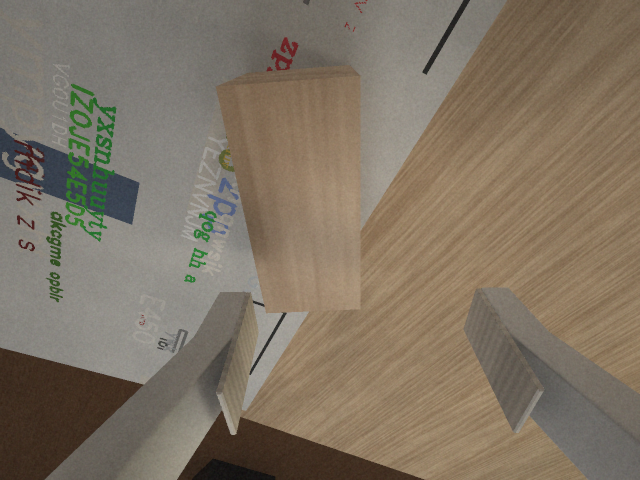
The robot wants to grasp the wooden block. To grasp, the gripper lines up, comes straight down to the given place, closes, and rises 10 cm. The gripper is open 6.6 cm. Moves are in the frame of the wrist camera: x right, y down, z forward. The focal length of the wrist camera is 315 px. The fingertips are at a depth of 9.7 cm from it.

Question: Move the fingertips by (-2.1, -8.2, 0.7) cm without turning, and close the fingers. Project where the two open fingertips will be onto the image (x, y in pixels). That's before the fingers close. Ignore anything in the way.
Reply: (197, 63) and (395, 56)

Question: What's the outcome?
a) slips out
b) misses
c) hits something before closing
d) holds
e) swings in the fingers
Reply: d

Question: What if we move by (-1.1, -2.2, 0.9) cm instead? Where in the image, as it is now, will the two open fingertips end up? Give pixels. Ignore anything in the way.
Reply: (227, 242) and (422, 238)

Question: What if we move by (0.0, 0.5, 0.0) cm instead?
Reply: (255, 328) and (468, 325)
